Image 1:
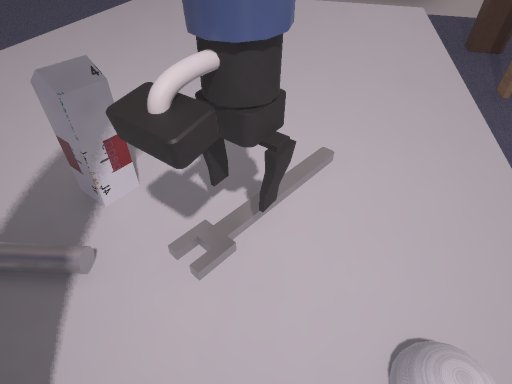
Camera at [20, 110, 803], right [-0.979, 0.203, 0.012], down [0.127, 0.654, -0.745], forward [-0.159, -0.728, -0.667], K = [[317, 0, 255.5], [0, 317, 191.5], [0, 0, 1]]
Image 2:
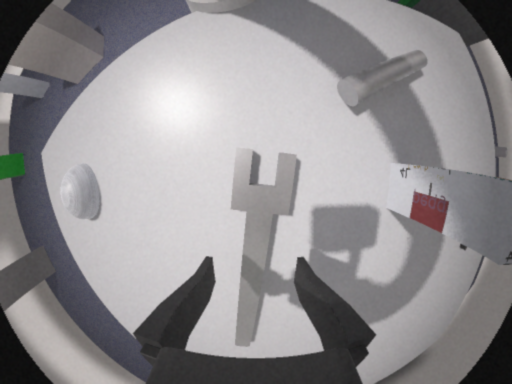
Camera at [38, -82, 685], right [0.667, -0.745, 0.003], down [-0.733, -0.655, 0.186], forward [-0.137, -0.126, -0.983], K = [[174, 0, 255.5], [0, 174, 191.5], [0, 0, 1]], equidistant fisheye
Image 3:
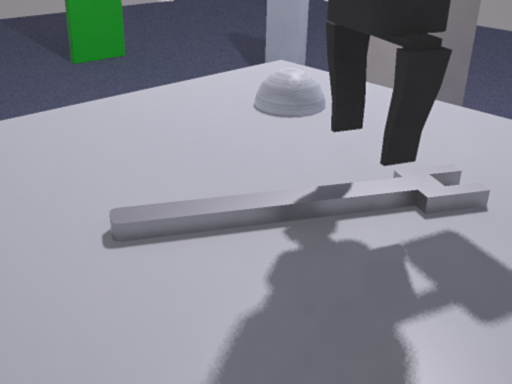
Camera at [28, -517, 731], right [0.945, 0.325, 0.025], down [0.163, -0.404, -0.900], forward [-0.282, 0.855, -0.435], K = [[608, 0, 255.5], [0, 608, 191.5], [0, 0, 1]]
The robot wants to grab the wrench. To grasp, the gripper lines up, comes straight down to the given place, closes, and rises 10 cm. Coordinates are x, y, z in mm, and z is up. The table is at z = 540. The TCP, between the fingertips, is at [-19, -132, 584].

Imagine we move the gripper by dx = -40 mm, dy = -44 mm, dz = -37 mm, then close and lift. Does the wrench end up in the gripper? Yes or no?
Yes

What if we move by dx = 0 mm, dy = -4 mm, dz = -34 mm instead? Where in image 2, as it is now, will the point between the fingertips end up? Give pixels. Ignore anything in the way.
[258, 251]
